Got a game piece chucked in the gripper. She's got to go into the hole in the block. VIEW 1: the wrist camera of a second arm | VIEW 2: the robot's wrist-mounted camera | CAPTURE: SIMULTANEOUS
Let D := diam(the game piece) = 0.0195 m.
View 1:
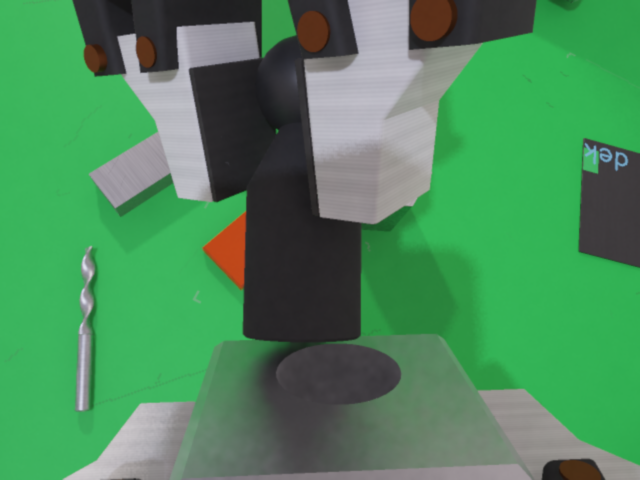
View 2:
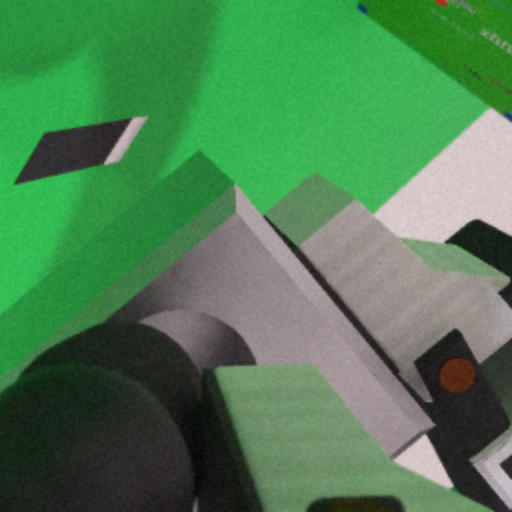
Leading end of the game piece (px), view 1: (301, 336)
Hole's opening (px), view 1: (338, 370)
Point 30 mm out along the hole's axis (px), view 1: (337, 182)
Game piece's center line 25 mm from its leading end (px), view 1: (304, 187)
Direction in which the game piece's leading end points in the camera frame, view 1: [-0.01, 1.00, -0.10]
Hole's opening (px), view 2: (179, 389)
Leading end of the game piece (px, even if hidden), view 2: (123, 406)
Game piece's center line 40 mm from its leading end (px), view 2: (79, 480)
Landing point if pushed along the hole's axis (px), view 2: (119, 391)
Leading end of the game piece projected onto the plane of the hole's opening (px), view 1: (302, 358)

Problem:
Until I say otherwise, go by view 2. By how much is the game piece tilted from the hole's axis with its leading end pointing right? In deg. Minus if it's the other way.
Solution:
+5

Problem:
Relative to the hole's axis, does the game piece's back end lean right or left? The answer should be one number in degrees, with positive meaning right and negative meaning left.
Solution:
-5

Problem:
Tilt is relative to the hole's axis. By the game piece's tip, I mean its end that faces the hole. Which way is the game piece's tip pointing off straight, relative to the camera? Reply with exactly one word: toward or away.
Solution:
away

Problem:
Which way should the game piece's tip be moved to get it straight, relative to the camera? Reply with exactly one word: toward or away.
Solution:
toward

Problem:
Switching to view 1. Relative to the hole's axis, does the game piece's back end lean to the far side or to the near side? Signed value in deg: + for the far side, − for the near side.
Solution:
+20

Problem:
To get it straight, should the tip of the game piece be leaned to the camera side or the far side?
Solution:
Lean it 20° to the far side.

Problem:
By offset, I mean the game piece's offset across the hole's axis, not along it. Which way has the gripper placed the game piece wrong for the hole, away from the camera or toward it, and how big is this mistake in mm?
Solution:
Away from the camera, 4.3 mm.

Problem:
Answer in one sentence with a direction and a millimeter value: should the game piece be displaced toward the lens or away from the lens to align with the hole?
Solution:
It should be displaced 4.3 mm toward the lens.
